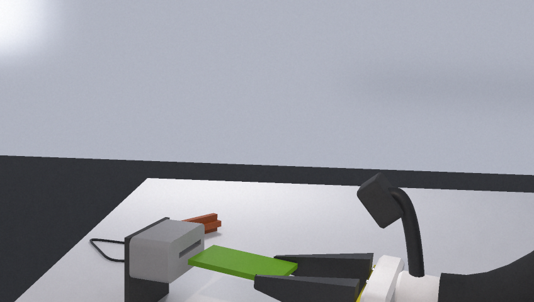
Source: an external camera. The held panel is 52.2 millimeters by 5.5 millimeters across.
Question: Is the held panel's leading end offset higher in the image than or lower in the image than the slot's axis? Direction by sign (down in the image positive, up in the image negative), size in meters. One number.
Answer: 0.0043
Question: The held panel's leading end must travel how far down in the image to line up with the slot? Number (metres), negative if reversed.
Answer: -0.0043
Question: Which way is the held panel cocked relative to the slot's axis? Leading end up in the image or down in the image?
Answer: Up
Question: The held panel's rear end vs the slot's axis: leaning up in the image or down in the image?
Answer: Down
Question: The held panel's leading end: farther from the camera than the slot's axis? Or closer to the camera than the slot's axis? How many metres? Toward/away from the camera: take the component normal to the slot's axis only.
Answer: Can't tell exactly from this view: probably between 0.0040 m closer and 0.0070 m farther. I'd look again from closer, or from another side.
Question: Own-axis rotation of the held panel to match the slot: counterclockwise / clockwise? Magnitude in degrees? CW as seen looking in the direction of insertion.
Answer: Clockwise, 1°
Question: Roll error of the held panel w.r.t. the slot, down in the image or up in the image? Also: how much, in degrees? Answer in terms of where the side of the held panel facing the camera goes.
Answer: Down, 1°
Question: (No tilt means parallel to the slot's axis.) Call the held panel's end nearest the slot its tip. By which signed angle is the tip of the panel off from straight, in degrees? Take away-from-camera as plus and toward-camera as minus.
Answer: +4°
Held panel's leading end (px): x=201, y=254
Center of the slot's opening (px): x=190, y=248
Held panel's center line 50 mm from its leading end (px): x=245, y=264
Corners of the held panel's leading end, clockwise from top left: x=187, y=259, x=213, y=244, x=213, y=249, x=187, y=264
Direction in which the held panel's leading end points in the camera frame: [-0.91, -0.14, 0.39]
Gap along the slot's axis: 0.0117 m
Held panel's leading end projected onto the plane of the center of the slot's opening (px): x=190, y=252
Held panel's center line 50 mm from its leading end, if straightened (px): x=247, y=260
